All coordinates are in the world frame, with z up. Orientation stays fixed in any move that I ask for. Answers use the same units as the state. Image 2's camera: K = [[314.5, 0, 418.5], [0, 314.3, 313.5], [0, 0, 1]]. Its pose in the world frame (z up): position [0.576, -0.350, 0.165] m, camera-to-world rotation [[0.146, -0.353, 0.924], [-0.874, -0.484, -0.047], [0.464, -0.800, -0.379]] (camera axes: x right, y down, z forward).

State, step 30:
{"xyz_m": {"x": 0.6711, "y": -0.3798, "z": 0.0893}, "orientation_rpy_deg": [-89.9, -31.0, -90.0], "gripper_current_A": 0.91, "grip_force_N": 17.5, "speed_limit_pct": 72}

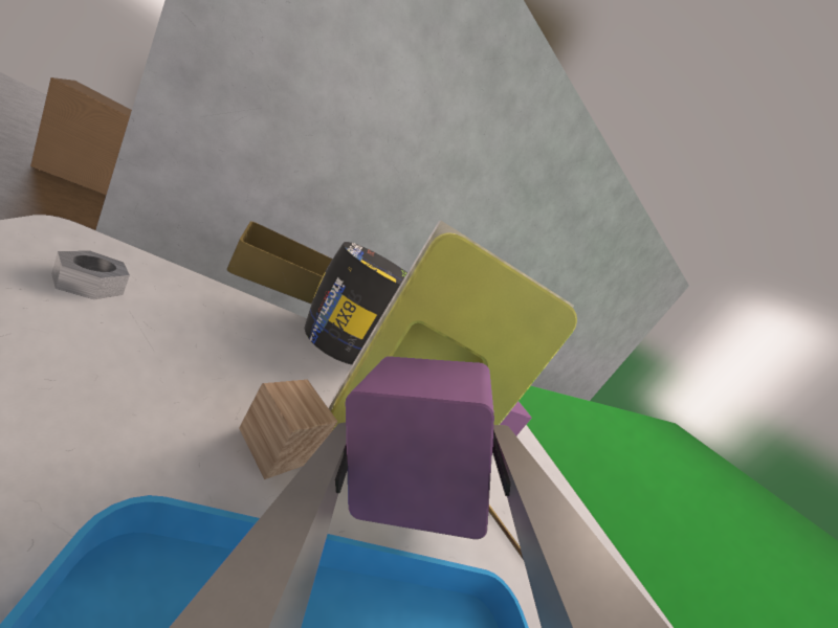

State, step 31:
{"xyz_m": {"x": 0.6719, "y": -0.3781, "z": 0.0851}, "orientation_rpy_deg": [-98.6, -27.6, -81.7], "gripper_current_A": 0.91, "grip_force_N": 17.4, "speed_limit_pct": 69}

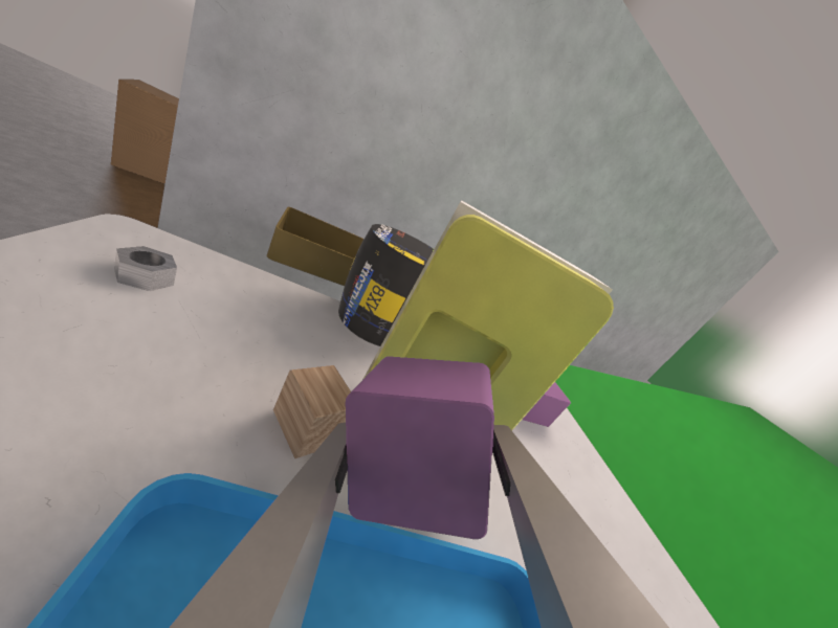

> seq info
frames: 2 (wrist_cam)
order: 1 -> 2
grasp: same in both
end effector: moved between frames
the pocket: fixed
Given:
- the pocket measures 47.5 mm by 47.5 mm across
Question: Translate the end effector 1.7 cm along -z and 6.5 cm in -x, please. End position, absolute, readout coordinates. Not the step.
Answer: {"x": 0.6069, "y": -0.3781, "z": 0.0681}
